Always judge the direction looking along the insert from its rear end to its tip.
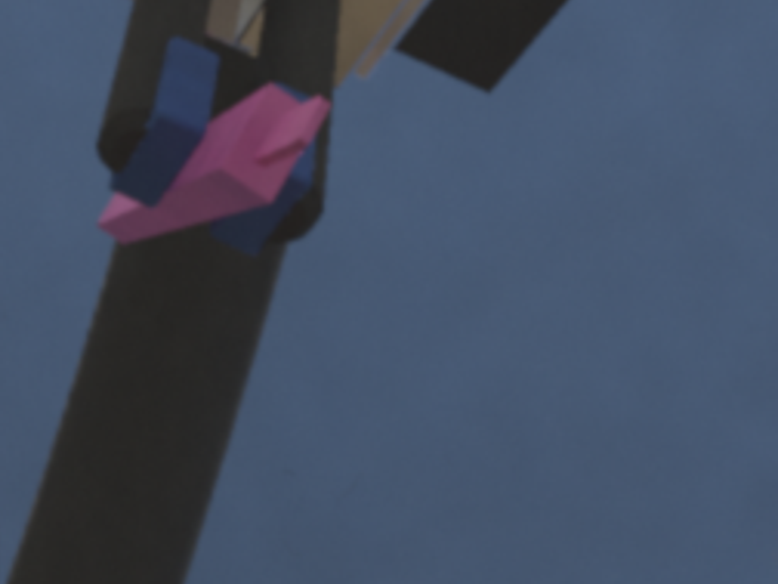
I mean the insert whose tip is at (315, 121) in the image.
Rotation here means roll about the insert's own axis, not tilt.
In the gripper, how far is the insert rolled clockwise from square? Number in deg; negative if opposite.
-10
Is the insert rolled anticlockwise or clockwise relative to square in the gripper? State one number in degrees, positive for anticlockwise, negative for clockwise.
10
